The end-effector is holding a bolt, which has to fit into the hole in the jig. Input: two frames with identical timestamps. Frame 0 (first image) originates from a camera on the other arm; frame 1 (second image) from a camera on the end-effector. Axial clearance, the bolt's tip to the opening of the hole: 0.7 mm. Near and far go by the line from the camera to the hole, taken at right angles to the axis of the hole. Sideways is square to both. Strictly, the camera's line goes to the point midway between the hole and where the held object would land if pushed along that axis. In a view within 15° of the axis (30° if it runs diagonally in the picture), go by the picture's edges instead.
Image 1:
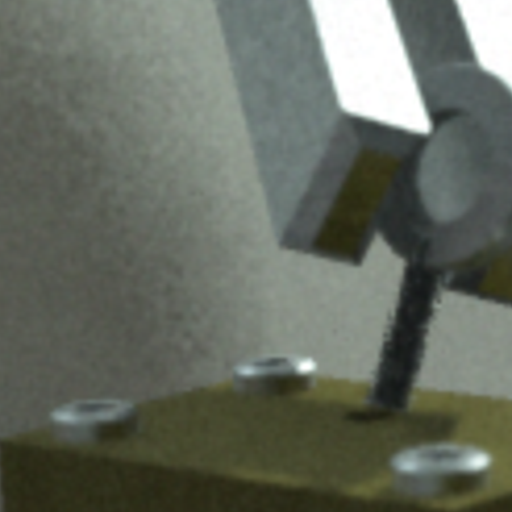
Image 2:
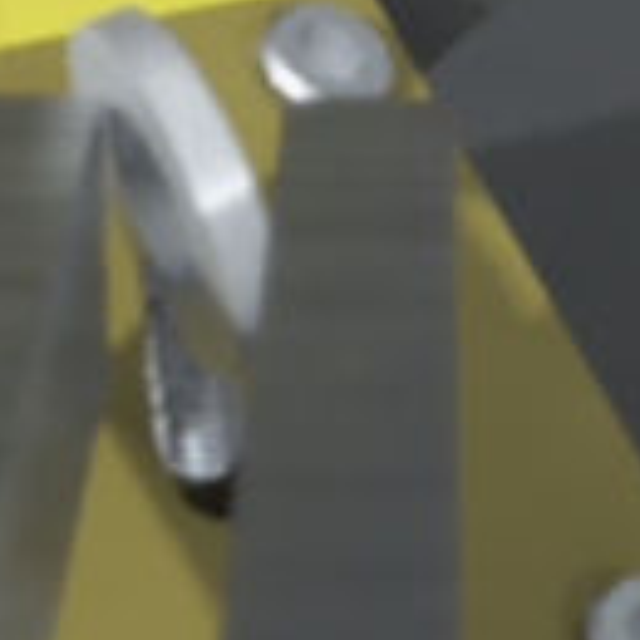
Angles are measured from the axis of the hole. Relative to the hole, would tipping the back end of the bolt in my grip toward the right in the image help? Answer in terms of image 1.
No
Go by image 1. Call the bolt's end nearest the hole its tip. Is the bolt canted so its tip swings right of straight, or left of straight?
Left
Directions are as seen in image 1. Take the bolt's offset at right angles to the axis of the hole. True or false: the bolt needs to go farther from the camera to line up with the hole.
True
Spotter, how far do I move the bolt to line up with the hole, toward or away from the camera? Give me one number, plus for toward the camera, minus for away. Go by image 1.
-0.9 mm
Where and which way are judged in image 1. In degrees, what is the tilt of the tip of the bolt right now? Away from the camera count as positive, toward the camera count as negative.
-6.5°
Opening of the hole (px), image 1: (367,416)
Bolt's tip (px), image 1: (386,408)
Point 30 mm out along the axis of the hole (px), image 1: (355,17)
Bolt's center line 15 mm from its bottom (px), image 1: (440,217)
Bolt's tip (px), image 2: (200,443)
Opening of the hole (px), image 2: (217,480)
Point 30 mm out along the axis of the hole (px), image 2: (434,90)
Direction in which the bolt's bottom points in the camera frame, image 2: [-0.02, 0.60, 0.80]
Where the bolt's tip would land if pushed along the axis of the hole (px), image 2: (196,451)
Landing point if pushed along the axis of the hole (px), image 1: (386,417)
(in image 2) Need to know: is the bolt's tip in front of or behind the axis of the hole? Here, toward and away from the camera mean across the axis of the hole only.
Behind
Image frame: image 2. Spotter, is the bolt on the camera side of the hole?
No
